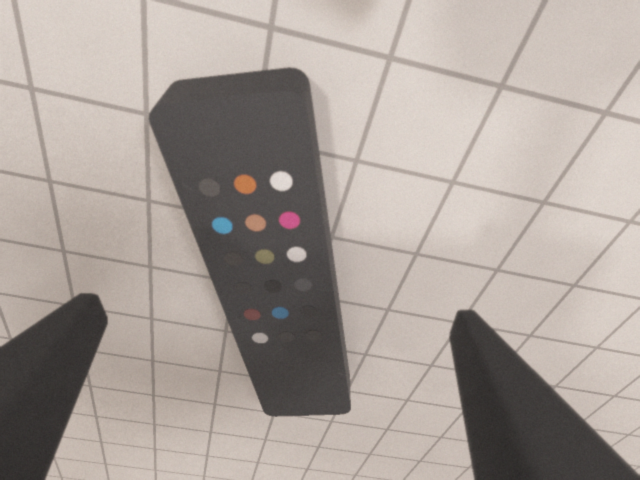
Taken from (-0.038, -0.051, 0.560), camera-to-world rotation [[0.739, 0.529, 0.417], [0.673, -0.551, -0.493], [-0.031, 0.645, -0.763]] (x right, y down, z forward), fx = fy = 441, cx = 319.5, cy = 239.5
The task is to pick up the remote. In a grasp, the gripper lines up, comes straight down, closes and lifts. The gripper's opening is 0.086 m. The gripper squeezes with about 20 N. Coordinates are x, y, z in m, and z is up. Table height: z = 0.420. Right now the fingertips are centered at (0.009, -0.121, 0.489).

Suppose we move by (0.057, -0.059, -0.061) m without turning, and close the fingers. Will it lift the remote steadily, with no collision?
Yes.
